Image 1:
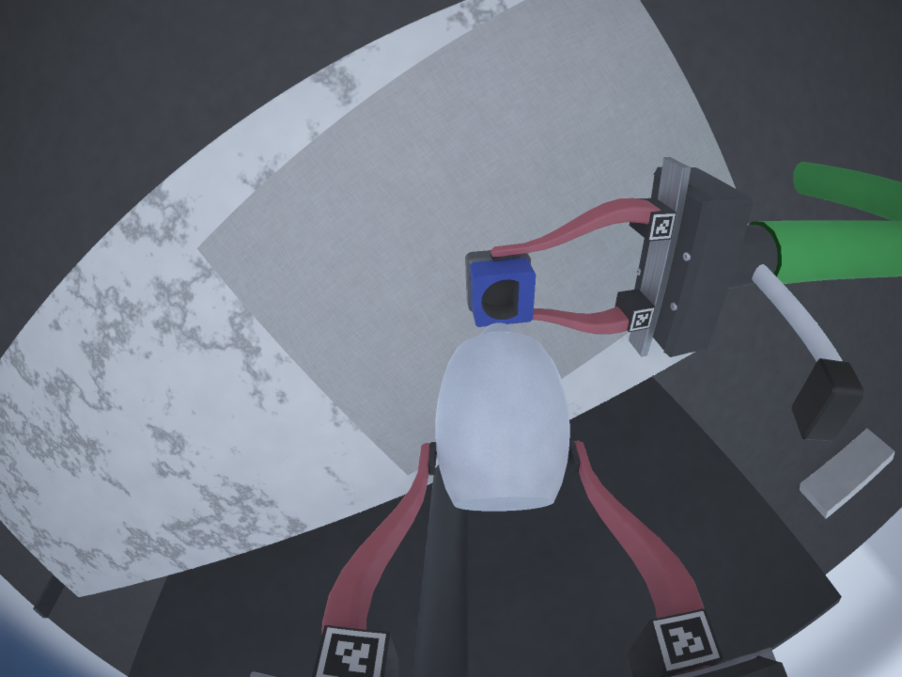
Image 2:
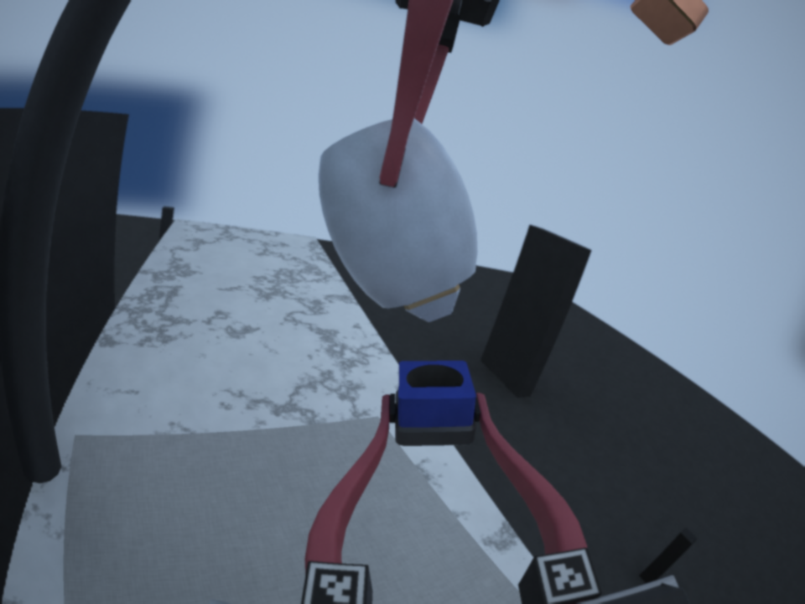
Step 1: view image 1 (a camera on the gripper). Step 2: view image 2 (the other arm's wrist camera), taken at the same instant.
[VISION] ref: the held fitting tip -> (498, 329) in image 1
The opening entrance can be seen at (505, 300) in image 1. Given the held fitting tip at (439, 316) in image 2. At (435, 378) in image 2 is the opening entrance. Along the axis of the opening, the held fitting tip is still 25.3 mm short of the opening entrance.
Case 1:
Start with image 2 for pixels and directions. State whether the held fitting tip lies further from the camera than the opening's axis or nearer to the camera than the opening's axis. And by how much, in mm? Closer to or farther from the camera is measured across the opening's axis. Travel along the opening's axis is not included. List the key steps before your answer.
Image 2: tip at (439, 316), opening at (435, 378)
Image 1: tip at (498, 329), opening at (505, 300)
Let g be the gap along the axis, d the offset away from image 2's camera, and s the offset to the right in image 2
s ≈ 0.8 mm
In image 2 it looks 26.0 mm out along the axis: 0.86 g + 0.52 d = 26.0
In image 1 it looks -7.4 mm across the axis (right is positive): -0.92 d + 0.4 s = -7.4
Solving: g = 25.2 mm, d = 8.4 mm
Final answer: further, 8.4 mm

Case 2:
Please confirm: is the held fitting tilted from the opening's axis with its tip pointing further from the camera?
no

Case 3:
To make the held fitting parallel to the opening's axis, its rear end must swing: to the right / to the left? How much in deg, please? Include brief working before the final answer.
Tip at (439, 316)
50 mm back along its center line: (394, 203)
If it were straight, that would be at (442, 195)
The difference has a component of 48.7 px to the left
At about 2.54 px/mm, that's 48.7 / 2.54 = 19.2 mm
Its rear end leans asin(19.2 / 50) = 23° that way, so its tip points to the right
Final answer: right, 23 degrees

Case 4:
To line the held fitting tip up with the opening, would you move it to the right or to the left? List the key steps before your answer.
Tip at (439, 316), opening at (435, 378)
Gap along the axis ≈ 25.3 mm
Pushed straight in, it lands at (437, 368)
Its miss has a component of 1.8 px to the right
Scale that way ≈ 2.29 px/mm
Offset = 1.8 / 2.29 = 0.8 mm
Final answer: left
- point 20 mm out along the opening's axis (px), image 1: (513, 323)
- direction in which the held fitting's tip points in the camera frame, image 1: [0.01, -0.87, 0.49]
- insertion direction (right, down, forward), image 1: [-0.10, -0.62, 0.78]
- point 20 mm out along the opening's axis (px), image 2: (436, 336)
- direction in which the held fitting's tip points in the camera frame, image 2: [0.37, 0.91, 0.20]
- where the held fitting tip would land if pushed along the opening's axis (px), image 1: (488, 299)
